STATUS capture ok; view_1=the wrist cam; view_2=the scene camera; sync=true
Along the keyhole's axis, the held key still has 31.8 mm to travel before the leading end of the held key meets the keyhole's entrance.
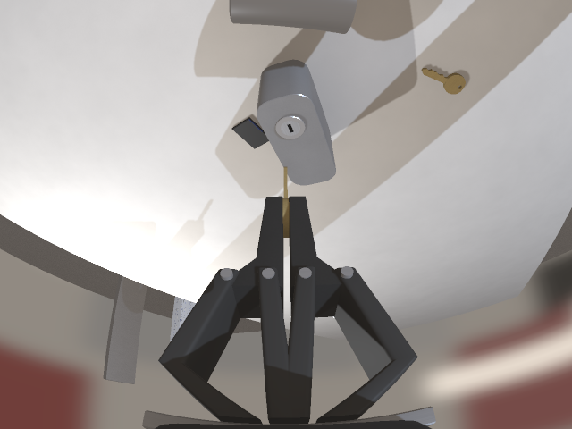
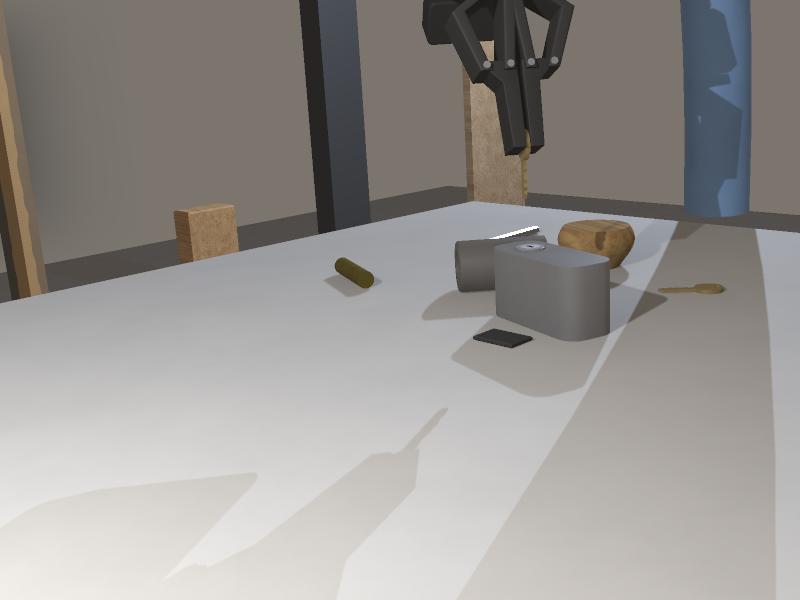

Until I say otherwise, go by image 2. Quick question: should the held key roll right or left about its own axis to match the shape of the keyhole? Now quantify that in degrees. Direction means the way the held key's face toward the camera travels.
Unclear from this view: probably between 7° right and 36° right. A closer look or another angle would help.
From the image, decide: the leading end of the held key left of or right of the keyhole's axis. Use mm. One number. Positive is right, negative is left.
-2.6
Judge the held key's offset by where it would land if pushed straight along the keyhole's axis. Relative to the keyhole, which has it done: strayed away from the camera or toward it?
toward
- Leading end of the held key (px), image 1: [285, 167]
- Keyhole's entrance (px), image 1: [290, 128]
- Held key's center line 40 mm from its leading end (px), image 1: [286, 228]
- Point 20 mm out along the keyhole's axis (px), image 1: [291, 150]
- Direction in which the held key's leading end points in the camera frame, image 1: [-0.01, -0.83, 0.56]
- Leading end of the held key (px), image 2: [524, 198]
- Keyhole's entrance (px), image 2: [530, 246]
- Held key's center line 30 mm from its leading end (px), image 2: [523, 151]
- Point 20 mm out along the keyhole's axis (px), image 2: [529, 215]
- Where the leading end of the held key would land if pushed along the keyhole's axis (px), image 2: [526, 247]
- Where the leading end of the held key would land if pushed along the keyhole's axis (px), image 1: [285, 131]
